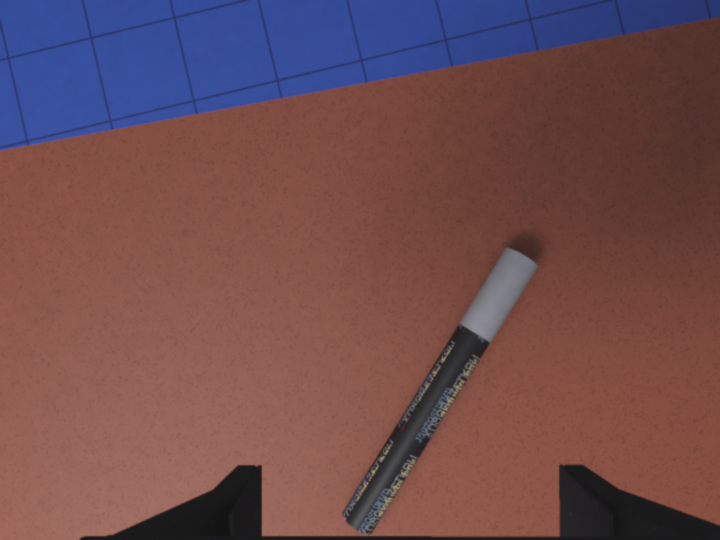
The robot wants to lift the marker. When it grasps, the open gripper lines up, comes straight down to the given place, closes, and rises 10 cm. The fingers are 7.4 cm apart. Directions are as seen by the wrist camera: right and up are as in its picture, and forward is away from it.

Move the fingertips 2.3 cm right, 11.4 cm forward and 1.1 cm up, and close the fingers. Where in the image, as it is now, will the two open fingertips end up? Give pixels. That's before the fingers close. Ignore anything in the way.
(357, 374) and (520, 374)

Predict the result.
It's held firmly, and lifts cleanly.
